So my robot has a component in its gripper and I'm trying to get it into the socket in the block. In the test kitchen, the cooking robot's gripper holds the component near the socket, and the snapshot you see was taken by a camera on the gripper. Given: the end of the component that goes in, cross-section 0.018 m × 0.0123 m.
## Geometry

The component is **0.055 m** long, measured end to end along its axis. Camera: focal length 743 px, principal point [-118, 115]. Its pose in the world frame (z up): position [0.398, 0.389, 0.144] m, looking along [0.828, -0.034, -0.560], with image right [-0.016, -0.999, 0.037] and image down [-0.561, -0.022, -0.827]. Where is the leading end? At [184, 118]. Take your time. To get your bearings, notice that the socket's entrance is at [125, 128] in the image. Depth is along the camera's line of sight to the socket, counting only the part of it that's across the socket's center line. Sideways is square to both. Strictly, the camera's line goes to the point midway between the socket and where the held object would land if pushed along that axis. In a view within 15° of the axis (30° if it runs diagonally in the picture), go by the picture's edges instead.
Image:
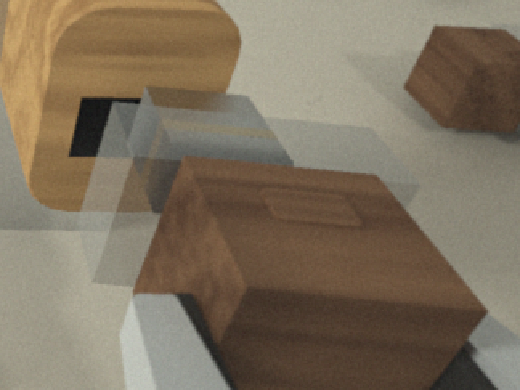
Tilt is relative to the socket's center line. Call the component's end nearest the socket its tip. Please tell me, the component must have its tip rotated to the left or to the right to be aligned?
To the left.

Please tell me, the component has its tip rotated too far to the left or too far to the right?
Too far to the right.

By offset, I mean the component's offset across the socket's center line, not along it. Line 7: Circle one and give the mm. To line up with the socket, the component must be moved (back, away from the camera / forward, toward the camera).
Back, away from the camera, 1.9 mm

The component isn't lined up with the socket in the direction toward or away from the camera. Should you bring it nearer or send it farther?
Farther

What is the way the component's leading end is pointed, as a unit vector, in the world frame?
[1.00, -0.07, -0.02]

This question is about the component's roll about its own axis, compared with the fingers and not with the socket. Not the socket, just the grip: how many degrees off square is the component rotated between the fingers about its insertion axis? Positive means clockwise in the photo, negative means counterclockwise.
3°

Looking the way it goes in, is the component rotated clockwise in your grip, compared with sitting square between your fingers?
Yes

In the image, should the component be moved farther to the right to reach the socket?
No

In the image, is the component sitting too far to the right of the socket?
Yes

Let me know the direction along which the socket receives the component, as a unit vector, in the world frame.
[1.00, 0.00, 0.00]

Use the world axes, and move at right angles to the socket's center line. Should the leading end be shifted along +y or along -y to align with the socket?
+y

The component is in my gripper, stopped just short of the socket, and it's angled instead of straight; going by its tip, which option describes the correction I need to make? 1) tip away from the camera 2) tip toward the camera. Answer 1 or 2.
2

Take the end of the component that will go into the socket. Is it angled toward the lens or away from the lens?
Away from the lens

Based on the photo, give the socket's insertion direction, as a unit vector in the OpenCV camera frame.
[-0.02, -0.56, 0.83]

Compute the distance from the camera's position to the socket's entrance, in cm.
15.0 cm

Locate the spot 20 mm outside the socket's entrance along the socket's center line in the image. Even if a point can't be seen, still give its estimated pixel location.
[159, 196]

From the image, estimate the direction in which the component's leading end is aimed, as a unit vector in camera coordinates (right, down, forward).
[0.06, -0.54, 0.84]

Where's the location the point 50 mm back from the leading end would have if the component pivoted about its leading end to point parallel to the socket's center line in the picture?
[327, 346]

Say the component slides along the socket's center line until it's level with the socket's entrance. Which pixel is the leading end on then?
[171, 97]

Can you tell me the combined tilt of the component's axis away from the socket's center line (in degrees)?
4°
